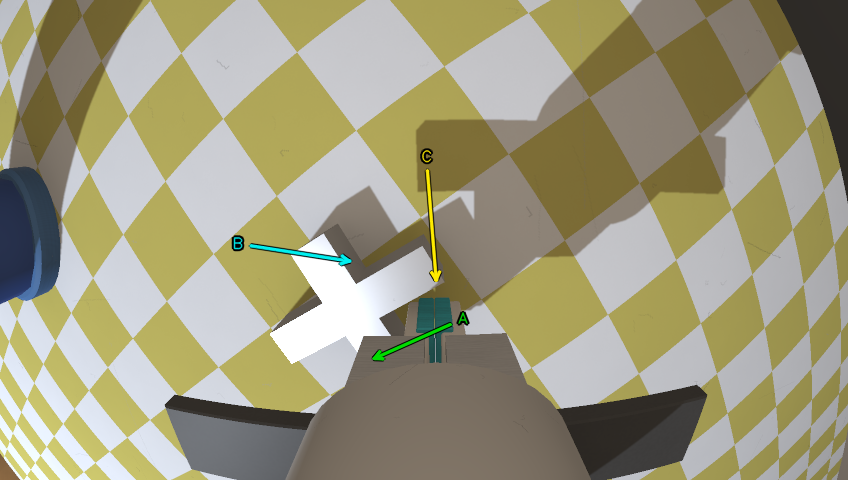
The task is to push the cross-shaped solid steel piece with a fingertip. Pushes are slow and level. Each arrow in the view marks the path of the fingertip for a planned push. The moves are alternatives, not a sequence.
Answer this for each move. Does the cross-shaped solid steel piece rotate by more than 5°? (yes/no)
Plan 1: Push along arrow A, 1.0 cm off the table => yes
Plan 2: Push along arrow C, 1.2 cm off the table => yes
